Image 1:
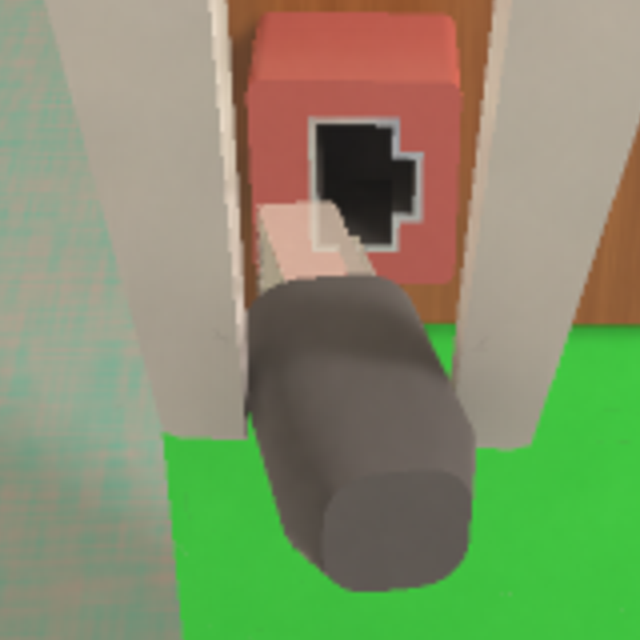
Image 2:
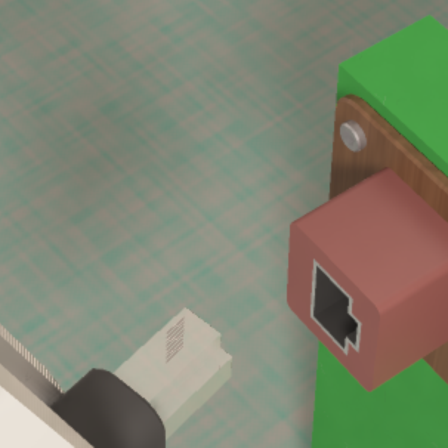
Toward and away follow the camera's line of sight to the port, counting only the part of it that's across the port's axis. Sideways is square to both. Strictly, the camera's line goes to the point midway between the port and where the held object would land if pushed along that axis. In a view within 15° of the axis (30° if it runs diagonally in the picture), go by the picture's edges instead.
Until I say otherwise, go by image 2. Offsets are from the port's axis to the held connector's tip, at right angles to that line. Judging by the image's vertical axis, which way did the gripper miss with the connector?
Up
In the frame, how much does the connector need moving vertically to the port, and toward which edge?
5.1 mm, toward the bottom edge
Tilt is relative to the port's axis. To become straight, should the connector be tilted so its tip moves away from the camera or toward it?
It should be tilted so its tip moves toward the camera.
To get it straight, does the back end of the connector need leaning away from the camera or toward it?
Away from the camera
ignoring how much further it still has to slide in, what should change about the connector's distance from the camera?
make it closer
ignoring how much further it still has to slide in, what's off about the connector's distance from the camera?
it's too far
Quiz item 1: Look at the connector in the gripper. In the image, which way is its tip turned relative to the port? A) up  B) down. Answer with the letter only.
A
